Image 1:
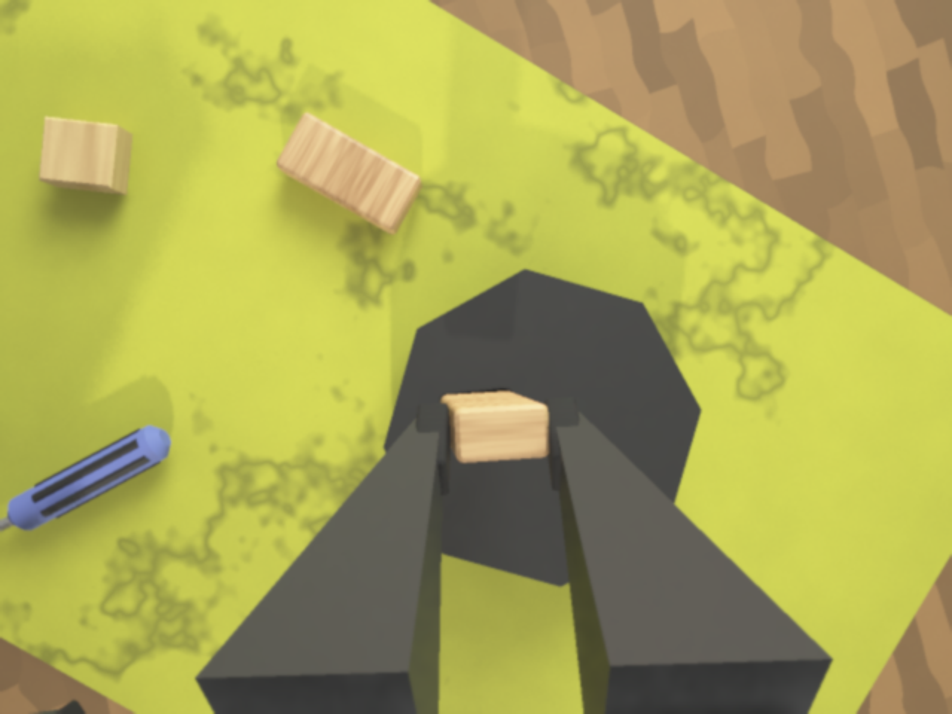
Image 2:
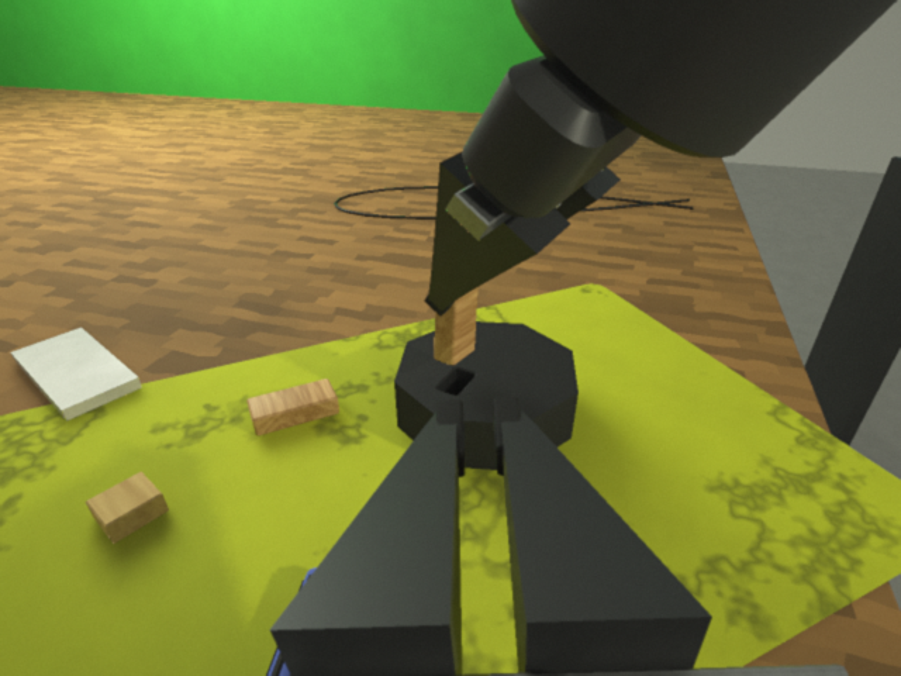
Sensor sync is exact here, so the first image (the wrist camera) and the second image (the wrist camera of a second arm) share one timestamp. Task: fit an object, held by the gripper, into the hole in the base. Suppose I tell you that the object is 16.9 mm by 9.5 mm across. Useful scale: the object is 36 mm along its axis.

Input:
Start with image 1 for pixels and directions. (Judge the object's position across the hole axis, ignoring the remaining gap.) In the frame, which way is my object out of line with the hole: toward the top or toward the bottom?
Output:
top
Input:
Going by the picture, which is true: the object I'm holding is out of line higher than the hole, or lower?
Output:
higher
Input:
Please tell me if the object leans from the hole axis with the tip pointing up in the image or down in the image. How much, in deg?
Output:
1 deg down
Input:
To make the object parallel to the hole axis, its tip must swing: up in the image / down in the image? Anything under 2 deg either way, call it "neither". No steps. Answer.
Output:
neither
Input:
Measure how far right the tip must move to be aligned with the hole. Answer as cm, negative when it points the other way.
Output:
0.01
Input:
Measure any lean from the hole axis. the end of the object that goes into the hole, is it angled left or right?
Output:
left
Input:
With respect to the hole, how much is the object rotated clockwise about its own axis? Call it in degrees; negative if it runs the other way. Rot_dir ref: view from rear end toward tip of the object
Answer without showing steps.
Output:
4
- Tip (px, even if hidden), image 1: [477, 413]
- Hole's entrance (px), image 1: [477, 411]
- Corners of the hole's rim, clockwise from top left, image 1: [440, 395], [509, 387], [513, 427], [445, 435]
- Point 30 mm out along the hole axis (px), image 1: [481, 428]
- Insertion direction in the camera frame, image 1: [-0.02, -0.02, 1.00]
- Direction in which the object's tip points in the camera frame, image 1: [-0.11, 0.00, 0.99]
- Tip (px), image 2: [454, 355]
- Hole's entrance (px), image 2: [456, 380]
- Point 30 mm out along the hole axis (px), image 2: [456, 316]
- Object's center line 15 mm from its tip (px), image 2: [455, 320]
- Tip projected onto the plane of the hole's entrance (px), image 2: [454, 380]
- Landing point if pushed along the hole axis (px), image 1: [476, 408]
